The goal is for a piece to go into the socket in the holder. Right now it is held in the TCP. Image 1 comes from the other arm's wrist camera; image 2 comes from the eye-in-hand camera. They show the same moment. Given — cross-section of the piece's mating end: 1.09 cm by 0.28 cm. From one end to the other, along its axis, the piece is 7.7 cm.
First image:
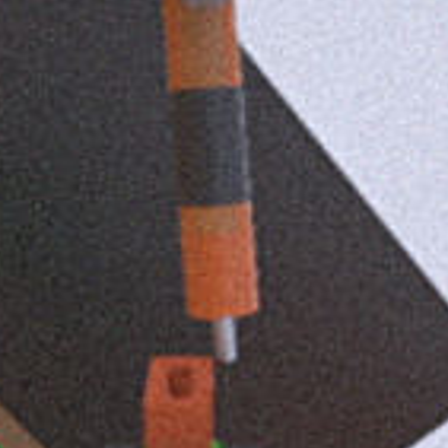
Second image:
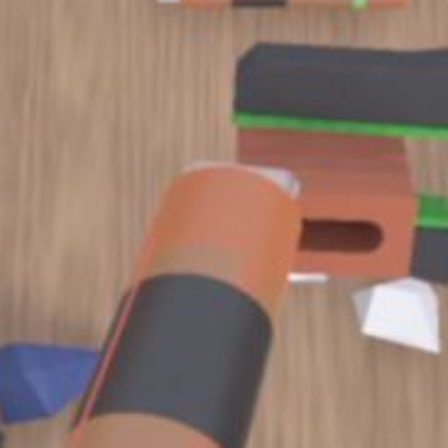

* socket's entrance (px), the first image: (179, 381)
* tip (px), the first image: (225, 352)
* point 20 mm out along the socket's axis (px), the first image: (179, 250)
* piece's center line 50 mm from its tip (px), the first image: (200, 20)
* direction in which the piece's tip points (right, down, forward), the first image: [0.07, 0.99, 0.13]
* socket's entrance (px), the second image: (323, 235)
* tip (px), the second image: (242, 177)
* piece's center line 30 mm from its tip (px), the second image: (177, 379)
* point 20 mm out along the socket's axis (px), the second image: (334, 352)
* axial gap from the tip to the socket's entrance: 1 mm
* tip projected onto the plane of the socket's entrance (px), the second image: (242, 172)
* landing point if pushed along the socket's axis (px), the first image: (225, 359)
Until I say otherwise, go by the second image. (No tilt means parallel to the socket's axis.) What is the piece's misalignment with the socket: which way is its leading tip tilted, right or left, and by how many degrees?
Right, 10 degrees
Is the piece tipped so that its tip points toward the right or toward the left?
Its tip points toward the right.
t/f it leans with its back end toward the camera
false
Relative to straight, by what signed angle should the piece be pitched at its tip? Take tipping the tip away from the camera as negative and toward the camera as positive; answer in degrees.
-4°
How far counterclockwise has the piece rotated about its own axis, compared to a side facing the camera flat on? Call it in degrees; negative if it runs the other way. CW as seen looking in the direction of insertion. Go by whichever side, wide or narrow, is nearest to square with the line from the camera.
13
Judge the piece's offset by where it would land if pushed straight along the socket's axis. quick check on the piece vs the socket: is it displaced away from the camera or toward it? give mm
toward the camera, 8 mm
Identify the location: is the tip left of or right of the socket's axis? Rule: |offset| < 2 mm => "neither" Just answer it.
left
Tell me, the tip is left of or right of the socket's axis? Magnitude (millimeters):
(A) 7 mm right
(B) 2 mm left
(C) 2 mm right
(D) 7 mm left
D
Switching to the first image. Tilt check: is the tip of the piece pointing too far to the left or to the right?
right
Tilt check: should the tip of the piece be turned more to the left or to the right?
left
